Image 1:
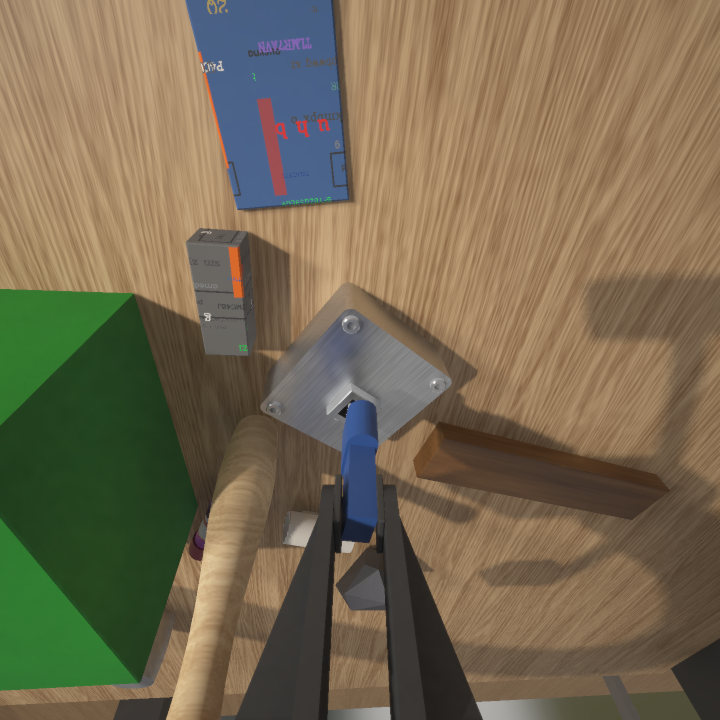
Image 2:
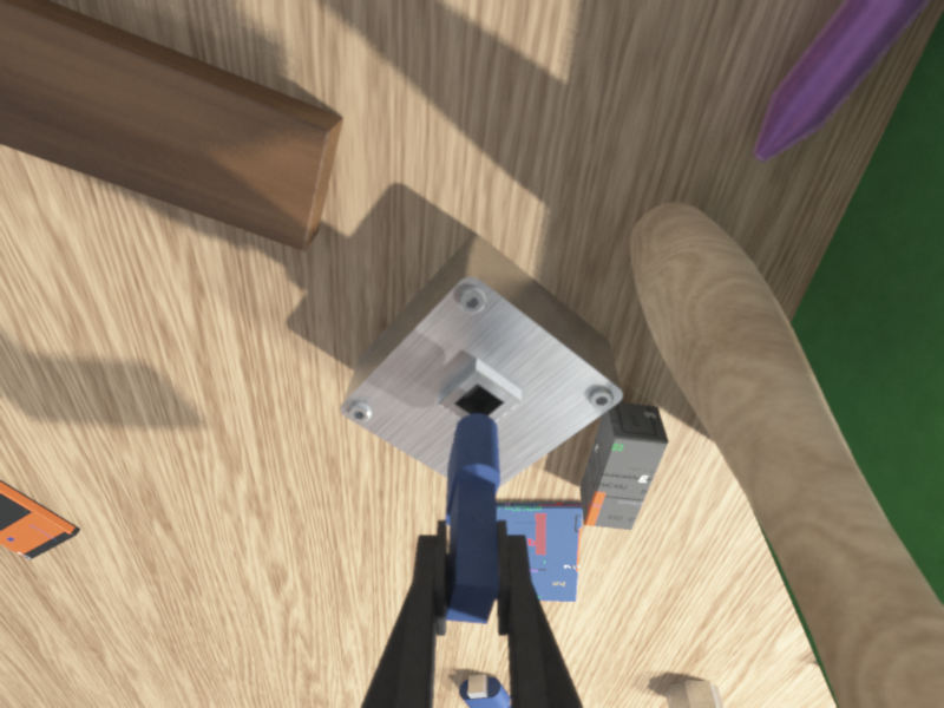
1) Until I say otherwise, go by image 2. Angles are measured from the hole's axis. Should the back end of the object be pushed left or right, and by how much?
Left, 3°
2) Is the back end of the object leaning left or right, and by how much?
Right, 3°
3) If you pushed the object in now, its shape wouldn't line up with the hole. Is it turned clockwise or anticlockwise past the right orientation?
It's turned anticlockwise past it.
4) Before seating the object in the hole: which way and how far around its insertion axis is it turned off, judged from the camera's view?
counterclockwise 30°
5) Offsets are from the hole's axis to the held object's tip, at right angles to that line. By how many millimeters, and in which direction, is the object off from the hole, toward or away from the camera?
5 mm away from the camera
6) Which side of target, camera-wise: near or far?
Far.
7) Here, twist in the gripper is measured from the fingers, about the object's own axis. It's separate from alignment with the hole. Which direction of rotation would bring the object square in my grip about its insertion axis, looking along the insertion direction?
Counterclockwise
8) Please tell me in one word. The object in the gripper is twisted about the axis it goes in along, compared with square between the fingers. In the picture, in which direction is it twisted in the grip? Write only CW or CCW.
CW
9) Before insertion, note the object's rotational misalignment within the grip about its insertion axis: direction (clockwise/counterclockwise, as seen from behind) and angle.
Clockwise, 10°
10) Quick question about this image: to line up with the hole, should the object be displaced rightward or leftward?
It should be displaced rightward.
